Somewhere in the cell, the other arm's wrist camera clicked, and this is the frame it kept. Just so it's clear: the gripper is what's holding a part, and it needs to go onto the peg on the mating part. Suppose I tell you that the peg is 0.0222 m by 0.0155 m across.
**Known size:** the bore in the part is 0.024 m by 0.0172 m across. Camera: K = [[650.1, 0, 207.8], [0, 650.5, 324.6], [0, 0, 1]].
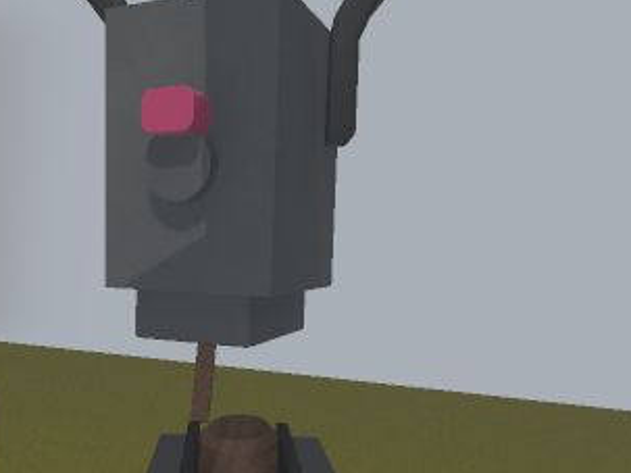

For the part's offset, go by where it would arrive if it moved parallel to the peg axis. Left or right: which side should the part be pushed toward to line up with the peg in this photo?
right
